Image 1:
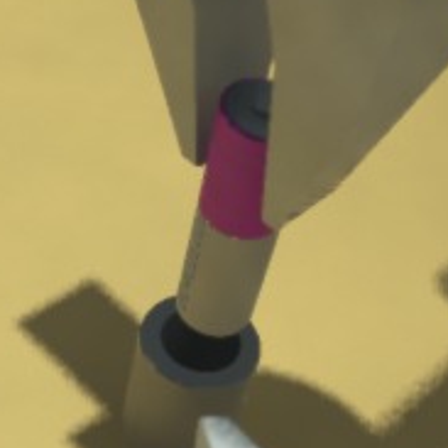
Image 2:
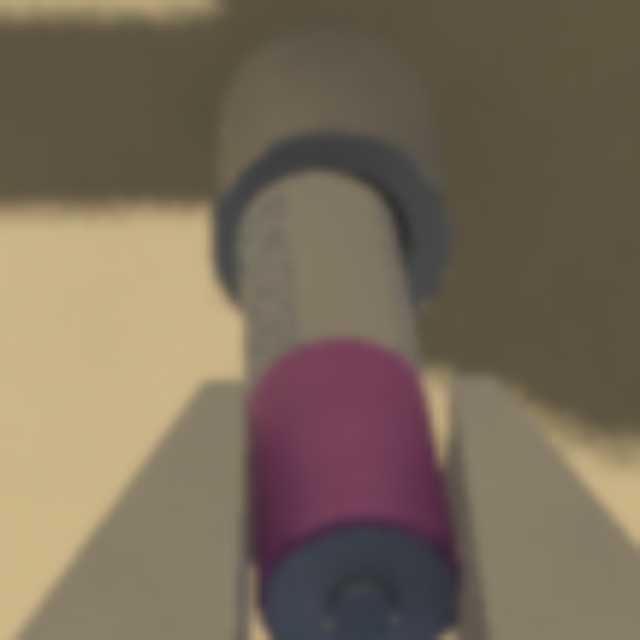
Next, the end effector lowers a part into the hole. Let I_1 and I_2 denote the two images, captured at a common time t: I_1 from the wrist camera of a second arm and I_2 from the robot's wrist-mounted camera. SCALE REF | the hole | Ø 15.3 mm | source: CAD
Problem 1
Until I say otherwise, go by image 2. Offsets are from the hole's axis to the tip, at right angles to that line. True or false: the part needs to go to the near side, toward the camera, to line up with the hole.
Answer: False
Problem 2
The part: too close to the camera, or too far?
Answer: Too close
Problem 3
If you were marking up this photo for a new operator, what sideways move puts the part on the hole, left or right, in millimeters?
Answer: Right, 1.3 mm
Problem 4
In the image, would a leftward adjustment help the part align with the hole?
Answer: No
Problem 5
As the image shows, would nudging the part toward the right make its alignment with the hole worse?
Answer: No
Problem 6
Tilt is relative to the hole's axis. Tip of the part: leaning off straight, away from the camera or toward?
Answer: Toward
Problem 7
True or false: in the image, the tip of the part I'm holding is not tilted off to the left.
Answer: False
